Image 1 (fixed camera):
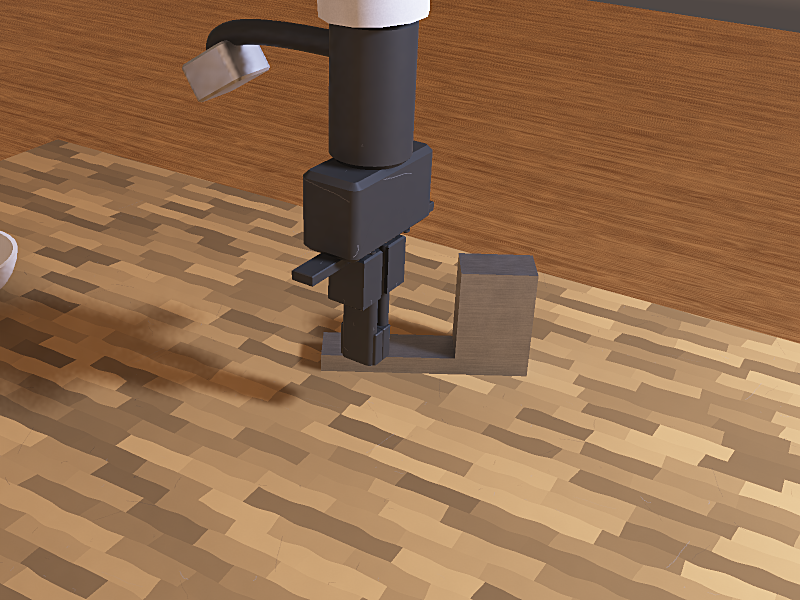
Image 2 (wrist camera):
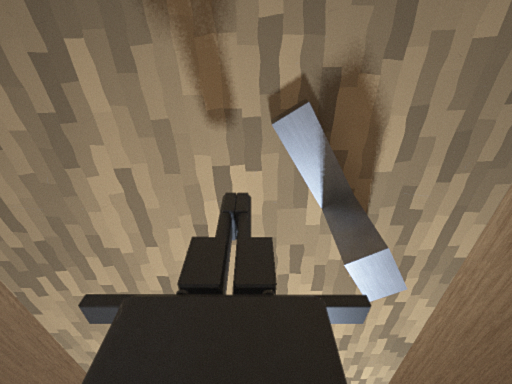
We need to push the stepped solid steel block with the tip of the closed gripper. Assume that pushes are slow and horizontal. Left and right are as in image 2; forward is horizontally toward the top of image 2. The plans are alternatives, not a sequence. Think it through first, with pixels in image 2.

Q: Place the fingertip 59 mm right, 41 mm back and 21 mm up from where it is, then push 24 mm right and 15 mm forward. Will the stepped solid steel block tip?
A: Center of mass: (347, 221)
Path: (320, 270) to (359, 255)
The push is 63 mm up, and the edge of the base is 14 mm past the center of mass.
Tipping takes table friction over about 0.2, and most tables have more.
Answer: Yes.

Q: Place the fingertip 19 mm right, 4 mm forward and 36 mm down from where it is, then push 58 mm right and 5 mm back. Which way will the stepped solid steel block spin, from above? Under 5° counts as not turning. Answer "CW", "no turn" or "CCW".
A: Center of mass: (347, 221)
Path: (263, 177) to (333, 182)
Looking along the push, its line passes 22 mm left of the center of mass.
Pushing on the left turns it clockwise.
Answer: CW

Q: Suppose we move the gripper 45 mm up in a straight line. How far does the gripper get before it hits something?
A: Path of the gripper's tip: (237, 206) to (232, 256)
Height above the table: 43 mm to 88 mm
Nothing is in the way.
Answer: All the way
